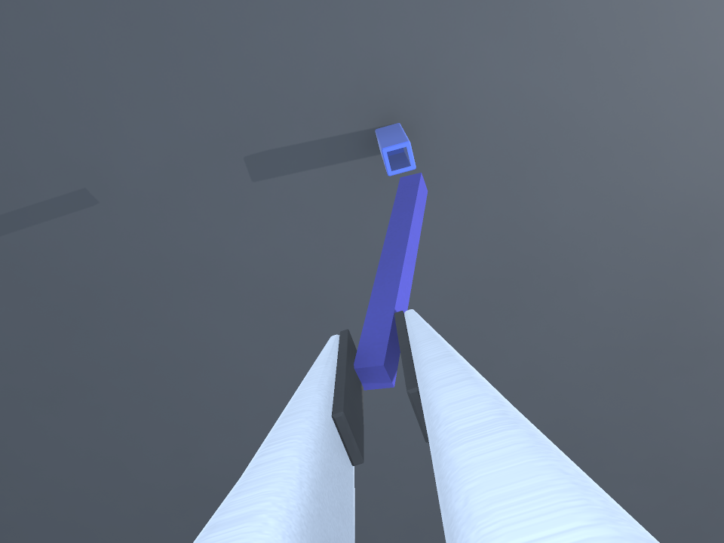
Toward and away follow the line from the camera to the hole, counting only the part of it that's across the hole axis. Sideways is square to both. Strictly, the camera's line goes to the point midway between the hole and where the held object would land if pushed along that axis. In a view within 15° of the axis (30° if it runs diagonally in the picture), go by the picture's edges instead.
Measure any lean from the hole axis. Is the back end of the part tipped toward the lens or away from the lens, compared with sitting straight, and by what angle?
Away from the lens, 8°
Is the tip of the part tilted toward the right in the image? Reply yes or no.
yes
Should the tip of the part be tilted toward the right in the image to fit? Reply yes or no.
no
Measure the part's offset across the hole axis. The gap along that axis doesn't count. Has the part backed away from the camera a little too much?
No
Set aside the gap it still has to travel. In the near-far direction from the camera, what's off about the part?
It's too near the camera.
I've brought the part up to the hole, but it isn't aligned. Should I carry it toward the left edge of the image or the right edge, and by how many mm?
The left edge, 1.4 mm
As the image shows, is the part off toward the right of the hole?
Yes
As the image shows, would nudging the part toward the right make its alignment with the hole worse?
Yes
